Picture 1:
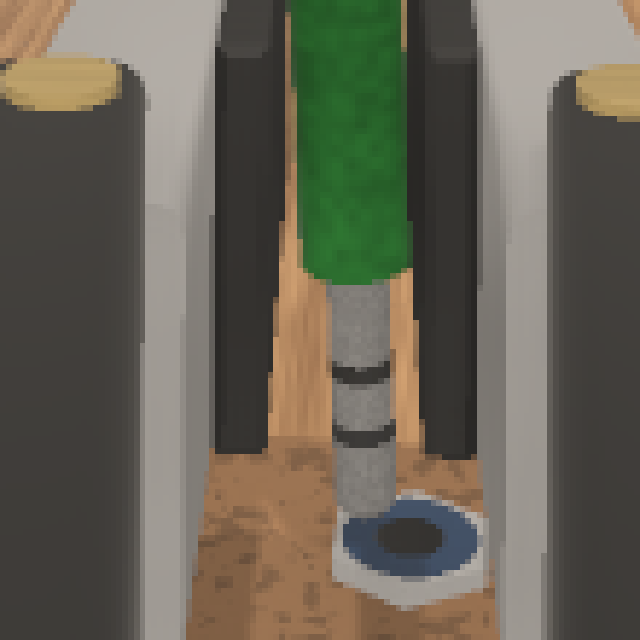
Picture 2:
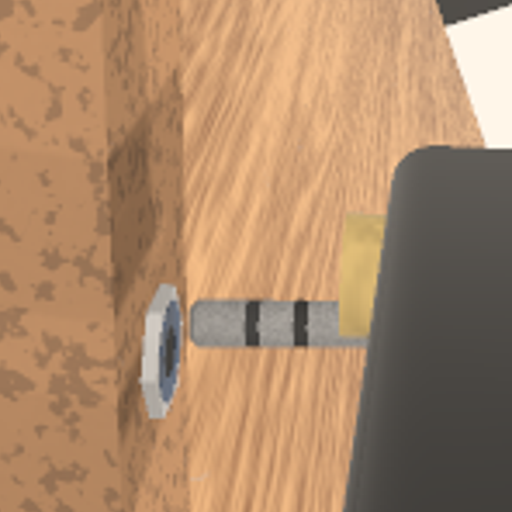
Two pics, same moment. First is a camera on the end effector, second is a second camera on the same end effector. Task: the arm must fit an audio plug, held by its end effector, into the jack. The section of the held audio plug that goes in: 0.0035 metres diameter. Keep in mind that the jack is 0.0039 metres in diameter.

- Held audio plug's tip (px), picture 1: [366, 507]
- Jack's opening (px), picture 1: [410, 537]
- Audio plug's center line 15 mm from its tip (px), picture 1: [355, 241]
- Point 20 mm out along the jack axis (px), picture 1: [413, 182]
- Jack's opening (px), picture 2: [169, 351]
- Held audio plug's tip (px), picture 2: [191, 323]
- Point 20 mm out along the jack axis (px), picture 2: [438, 364]
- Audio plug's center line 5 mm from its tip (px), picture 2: [259, 323]
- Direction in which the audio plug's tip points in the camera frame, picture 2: [-1.00, -0.01, -0.01]
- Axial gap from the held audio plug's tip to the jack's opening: 1.7 mm
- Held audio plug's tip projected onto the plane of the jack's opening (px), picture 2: [168, 321]
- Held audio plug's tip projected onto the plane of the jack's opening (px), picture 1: [366, 536]
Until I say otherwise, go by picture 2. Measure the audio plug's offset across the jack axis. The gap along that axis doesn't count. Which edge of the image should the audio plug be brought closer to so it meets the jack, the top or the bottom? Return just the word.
bottom
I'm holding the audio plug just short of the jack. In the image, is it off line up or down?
up
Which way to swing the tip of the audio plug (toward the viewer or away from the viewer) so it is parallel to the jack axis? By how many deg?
1 degree toward
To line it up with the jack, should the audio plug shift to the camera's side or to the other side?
the other side
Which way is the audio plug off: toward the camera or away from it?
Toward the camera, 1.3 mm.
